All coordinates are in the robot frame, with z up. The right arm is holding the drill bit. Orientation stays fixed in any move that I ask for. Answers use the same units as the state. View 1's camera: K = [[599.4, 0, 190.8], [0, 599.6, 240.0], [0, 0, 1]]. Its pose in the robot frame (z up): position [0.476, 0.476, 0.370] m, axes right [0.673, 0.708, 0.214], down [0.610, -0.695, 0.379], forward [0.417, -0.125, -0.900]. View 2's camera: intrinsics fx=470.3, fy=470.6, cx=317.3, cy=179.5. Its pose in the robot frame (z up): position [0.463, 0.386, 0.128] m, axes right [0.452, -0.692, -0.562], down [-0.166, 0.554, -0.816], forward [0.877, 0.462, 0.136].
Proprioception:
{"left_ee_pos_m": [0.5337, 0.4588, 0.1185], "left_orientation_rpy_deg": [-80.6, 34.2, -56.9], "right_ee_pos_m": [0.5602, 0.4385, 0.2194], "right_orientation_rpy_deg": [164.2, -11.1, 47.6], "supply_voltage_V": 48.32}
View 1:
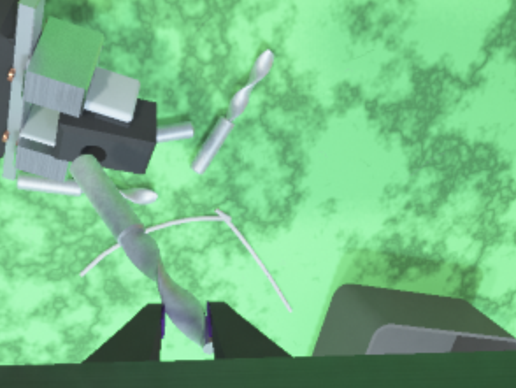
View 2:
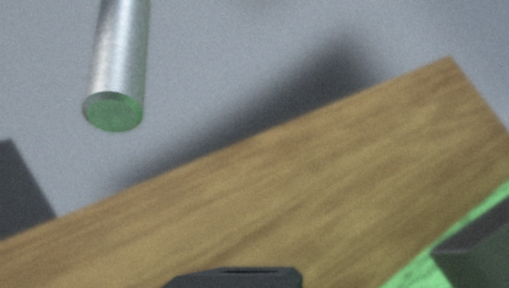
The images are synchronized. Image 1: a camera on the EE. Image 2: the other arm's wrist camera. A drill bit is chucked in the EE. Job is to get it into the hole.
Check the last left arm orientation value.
[-80.6, 34.2, -56.9]
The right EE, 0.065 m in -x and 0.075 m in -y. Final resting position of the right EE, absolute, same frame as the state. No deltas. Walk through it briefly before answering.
Now at [0.5602, 0.4385, 0.2194]
Move by [-0.0650, -0.0750, 0.0000]
x: 0.5602 - 0.0650 = 0.4952
y: 0.4385 - 0.0750 = 0.3635
z: 0.2194 + 0.0000 = 0.2194
Final answer: [0.4952, 0.3635, 0.2194]
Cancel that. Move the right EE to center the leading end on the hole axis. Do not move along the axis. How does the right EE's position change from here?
[0.0160, -0.0127, -0.0130]
